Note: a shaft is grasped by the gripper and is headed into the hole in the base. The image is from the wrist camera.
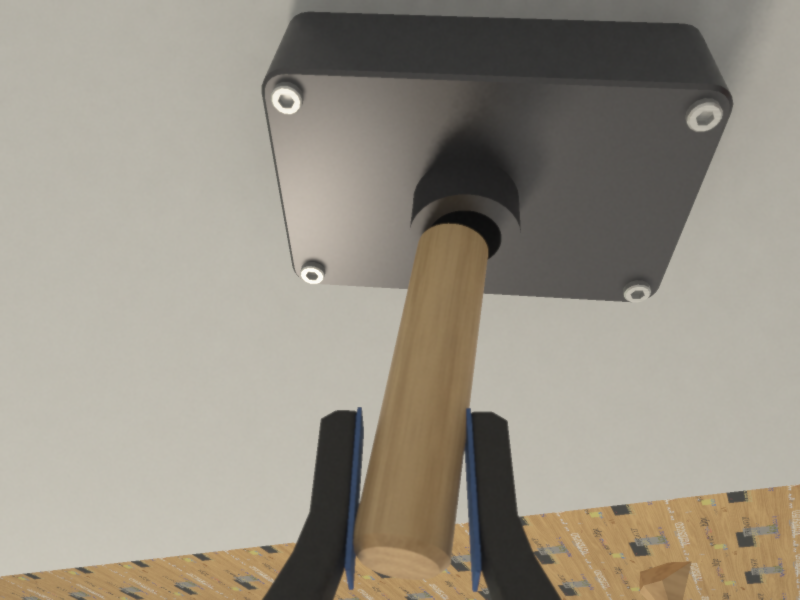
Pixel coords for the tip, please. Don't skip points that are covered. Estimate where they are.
(453, 246)

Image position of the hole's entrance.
(464, 239)

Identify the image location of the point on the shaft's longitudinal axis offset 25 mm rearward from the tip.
(437, 339)

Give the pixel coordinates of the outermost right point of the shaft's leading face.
(481, 248)

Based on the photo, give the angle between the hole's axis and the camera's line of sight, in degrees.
41 degrees

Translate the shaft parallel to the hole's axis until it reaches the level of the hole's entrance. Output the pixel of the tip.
(453, 242)

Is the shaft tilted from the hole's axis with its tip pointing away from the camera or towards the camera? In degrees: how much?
Towards, 1 degree

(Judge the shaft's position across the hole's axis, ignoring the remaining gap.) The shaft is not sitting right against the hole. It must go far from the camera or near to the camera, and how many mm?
Near to the camera, by 0.9 mm.

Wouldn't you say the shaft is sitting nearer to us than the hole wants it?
No

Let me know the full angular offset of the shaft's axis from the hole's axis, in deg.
5 degrees
